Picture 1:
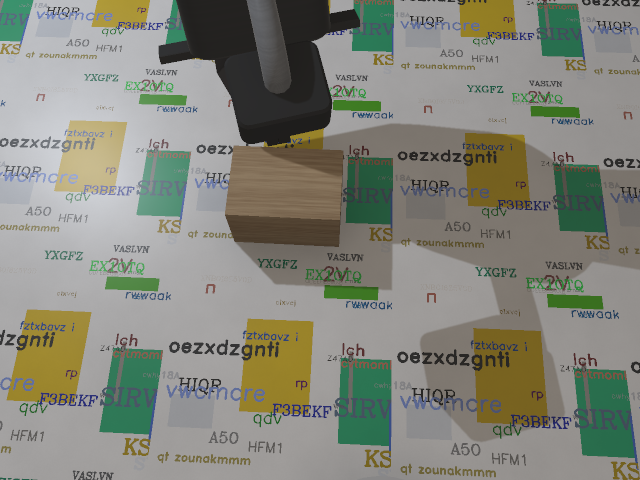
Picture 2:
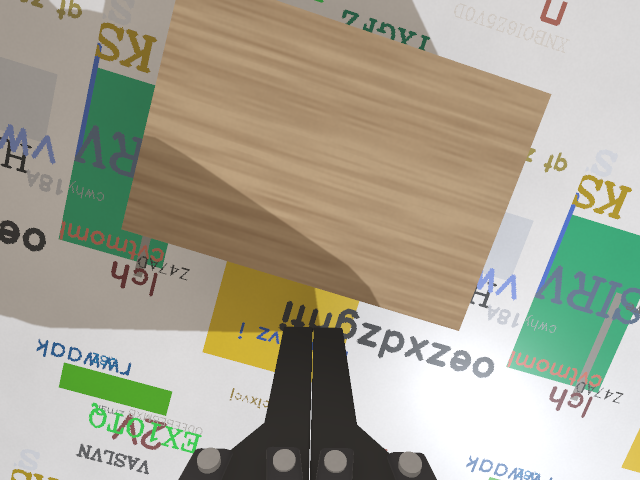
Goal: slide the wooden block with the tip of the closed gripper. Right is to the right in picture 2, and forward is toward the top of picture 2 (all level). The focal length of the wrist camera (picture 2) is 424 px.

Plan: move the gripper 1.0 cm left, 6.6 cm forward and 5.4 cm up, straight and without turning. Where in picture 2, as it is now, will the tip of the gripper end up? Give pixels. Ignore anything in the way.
(240, 79)

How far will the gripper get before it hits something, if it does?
About 2.5 cm
